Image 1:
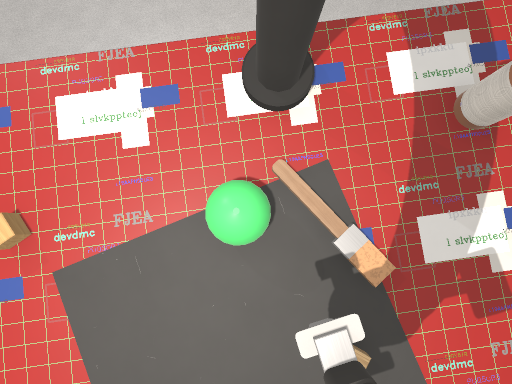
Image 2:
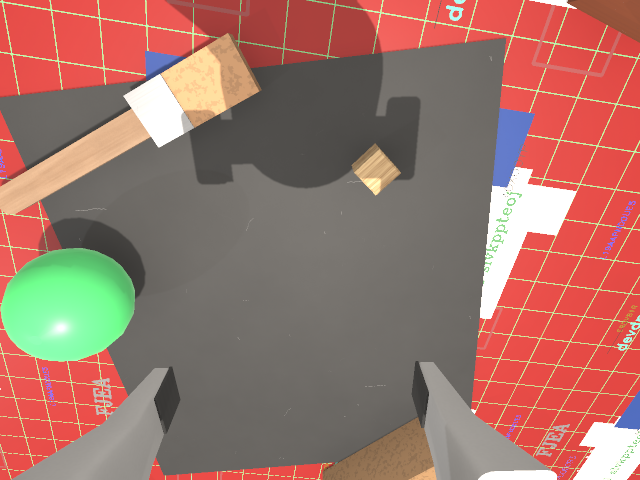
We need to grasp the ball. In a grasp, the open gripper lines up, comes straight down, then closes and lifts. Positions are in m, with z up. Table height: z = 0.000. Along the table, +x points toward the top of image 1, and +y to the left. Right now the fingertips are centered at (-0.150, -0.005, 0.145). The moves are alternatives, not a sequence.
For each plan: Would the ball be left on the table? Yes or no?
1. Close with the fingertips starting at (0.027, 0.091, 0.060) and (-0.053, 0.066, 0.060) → Yes
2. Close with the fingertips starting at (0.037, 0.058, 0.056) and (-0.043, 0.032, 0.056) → Yes
